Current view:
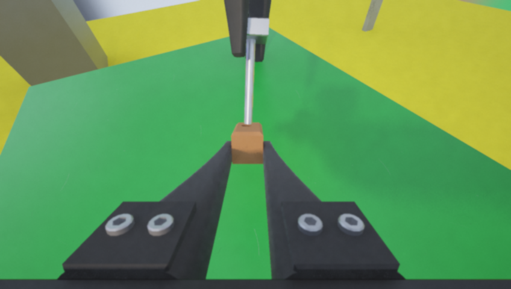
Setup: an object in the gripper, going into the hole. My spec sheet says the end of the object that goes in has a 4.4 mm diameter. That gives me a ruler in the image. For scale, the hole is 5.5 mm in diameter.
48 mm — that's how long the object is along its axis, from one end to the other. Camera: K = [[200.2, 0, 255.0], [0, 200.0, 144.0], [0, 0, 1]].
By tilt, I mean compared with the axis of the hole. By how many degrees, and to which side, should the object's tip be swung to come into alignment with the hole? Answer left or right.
2 degrees, right
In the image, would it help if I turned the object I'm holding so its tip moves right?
Yes
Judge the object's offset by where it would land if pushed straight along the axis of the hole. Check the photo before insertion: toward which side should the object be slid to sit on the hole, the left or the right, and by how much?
The left, 1.0 mm
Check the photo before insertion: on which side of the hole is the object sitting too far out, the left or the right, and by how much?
The right, 1.0 mm
